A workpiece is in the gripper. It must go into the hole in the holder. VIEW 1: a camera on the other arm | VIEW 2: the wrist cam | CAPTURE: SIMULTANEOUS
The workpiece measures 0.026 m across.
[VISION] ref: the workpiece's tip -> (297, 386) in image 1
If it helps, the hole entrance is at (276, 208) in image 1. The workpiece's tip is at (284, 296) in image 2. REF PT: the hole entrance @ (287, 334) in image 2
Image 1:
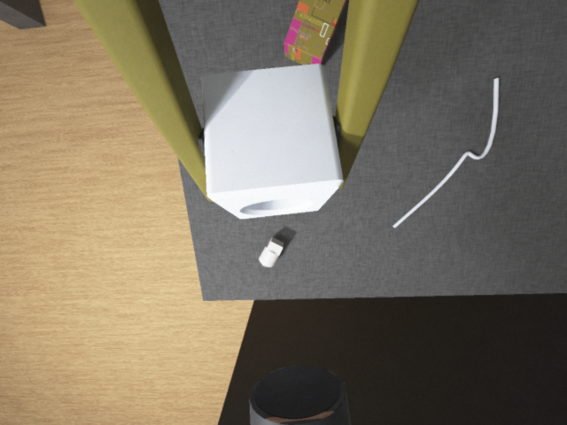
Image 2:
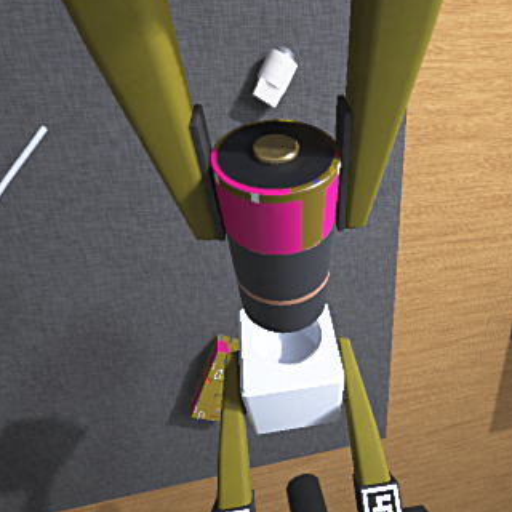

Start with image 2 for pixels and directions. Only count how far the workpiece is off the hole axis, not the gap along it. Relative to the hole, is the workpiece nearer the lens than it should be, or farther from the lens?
Nearer
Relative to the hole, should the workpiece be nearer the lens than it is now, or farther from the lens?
Farther
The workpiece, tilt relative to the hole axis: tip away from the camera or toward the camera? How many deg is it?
4 degrees away
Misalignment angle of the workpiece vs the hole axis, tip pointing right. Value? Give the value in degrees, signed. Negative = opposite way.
-1
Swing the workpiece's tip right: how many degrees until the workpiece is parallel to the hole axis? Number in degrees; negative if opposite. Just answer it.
1
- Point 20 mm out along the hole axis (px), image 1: (282, 255)
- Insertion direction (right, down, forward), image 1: [-0.11, -0.98, 0.17]
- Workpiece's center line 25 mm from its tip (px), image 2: (281, 239)
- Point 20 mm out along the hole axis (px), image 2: (284, 307)
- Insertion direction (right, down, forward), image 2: [0.02, 0.68, 0.73]
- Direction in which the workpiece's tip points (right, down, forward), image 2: [-0.01, 0.63, 0.78]
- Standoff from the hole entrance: 54.8 mm
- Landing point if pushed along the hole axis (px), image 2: (292, 380)
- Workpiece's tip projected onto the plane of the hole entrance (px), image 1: (276, 194)
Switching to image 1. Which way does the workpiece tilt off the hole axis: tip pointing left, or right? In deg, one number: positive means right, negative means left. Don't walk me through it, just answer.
1
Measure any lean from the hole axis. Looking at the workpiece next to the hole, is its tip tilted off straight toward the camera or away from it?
Its tip is tilted off away from the camera.
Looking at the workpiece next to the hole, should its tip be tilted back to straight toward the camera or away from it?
Its tip should be tilted back toward the camera.
